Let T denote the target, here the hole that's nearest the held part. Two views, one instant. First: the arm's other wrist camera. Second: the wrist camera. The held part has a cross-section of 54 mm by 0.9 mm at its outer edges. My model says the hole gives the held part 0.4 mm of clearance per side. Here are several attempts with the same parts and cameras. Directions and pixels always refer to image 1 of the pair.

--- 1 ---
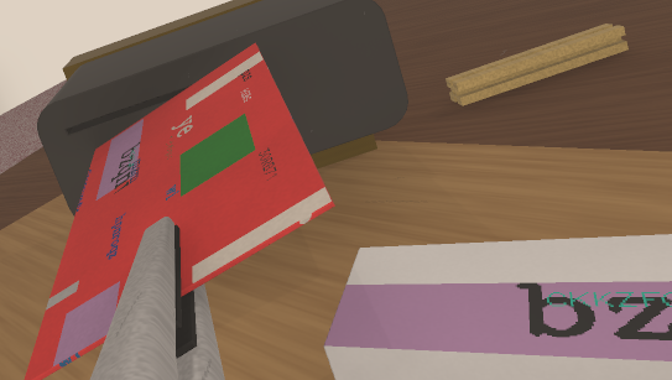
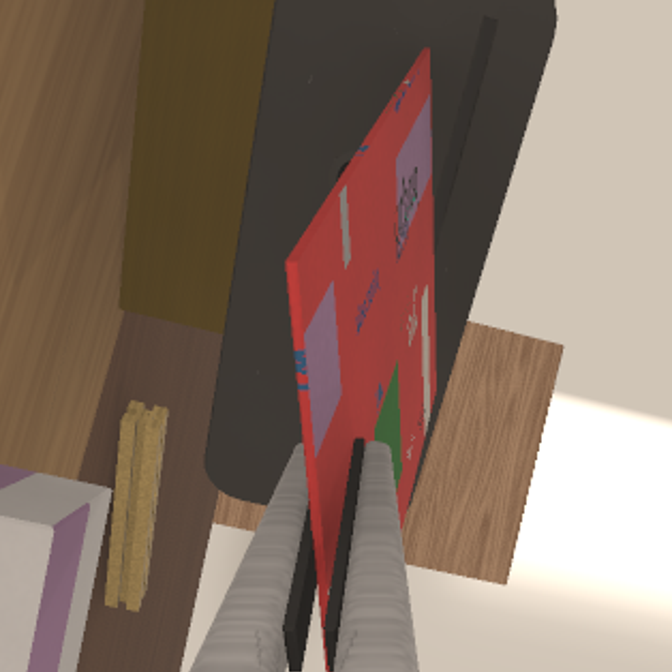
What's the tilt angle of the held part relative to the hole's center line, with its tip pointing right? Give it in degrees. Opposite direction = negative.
0
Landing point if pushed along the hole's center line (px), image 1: (173, 96)

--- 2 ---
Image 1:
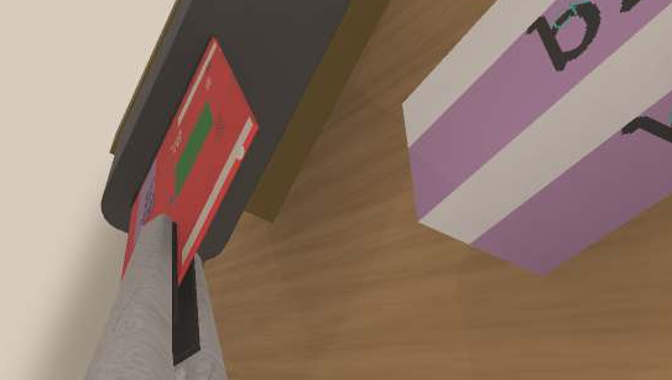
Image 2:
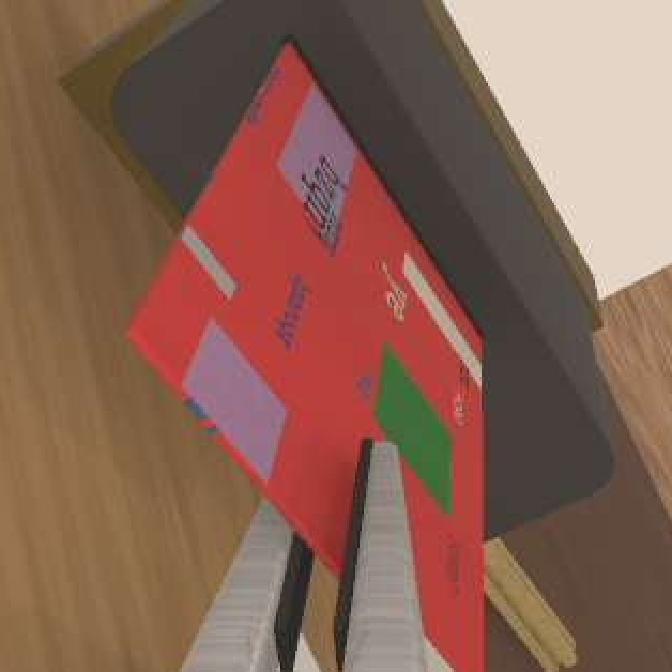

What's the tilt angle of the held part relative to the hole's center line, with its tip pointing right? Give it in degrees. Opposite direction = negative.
0
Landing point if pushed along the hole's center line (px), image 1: (172, 123)

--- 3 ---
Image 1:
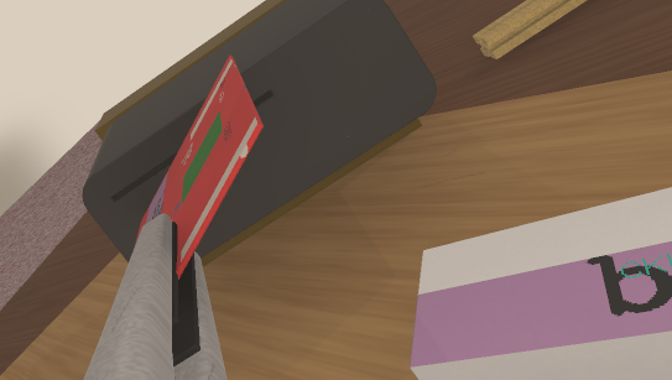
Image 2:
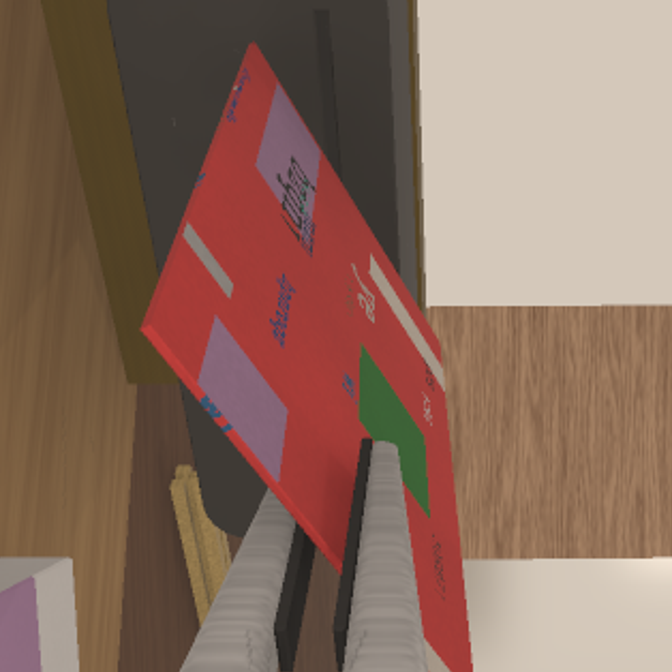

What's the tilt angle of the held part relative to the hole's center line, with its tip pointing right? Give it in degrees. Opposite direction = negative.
2
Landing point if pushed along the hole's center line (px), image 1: (185, 139)

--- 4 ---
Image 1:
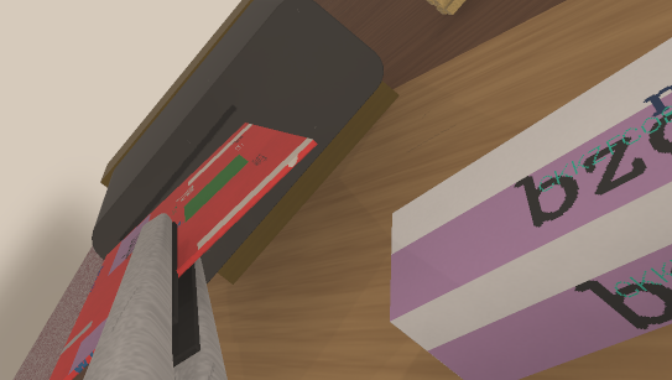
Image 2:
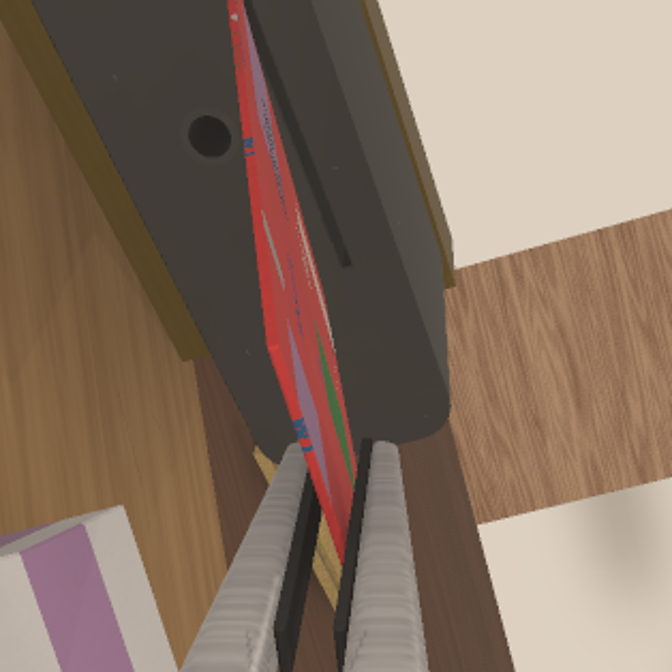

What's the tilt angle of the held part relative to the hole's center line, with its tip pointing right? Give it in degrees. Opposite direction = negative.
0
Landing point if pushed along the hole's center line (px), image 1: (177, 175)

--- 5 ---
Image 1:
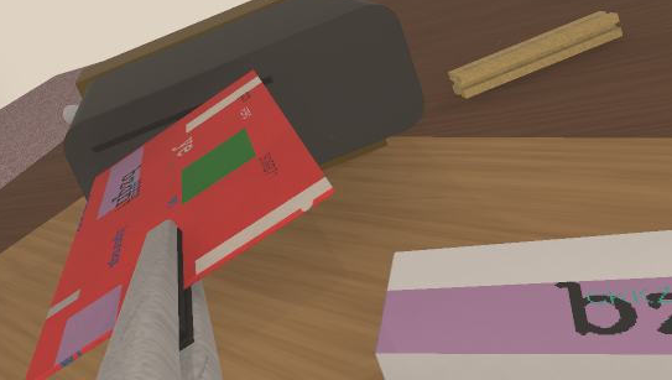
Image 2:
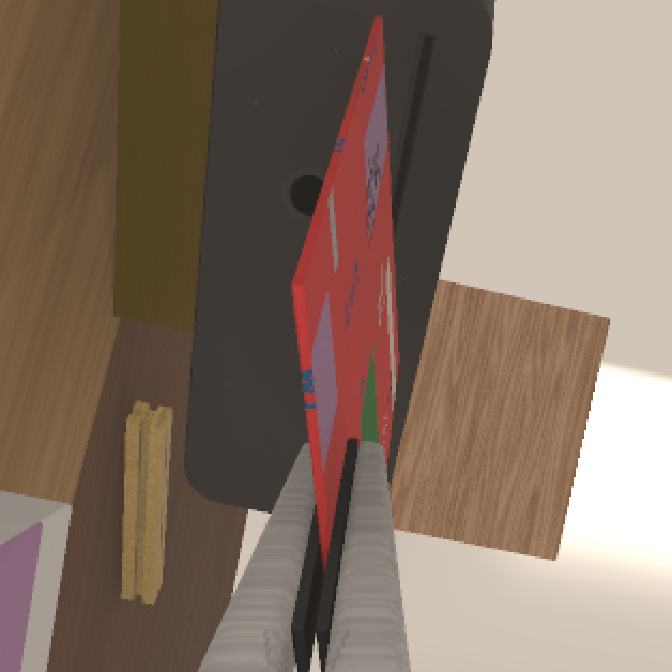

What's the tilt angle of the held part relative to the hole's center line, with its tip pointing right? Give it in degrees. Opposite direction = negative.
2
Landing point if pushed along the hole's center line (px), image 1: (173, 122)

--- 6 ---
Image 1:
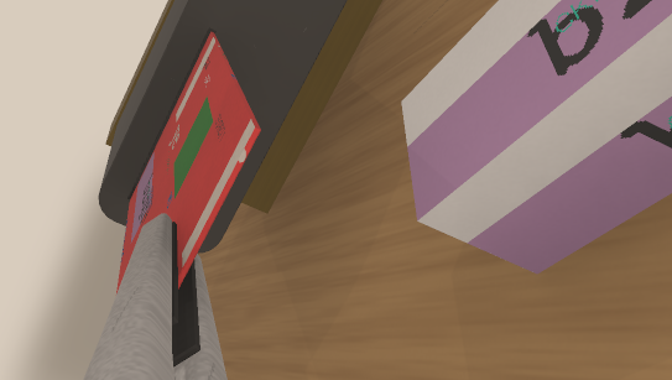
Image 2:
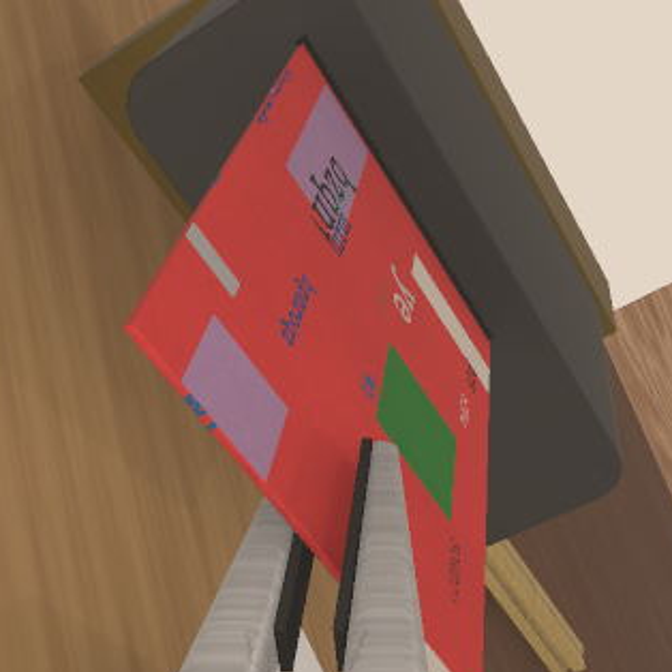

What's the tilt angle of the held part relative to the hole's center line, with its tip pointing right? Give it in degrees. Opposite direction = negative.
0
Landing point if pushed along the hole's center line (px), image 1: (170, 117)
